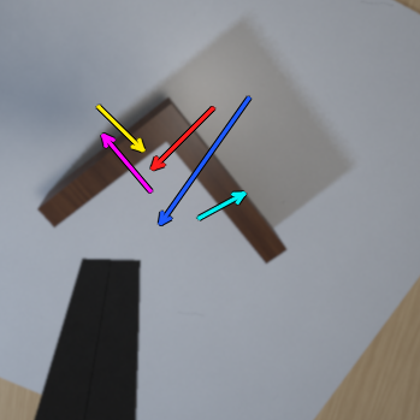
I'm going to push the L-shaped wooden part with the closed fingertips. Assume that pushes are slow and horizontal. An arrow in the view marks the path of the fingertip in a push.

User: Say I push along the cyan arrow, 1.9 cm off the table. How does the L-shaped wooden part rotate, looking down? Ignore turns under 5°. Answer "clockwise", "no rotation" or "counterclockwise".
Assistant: counterclockwise
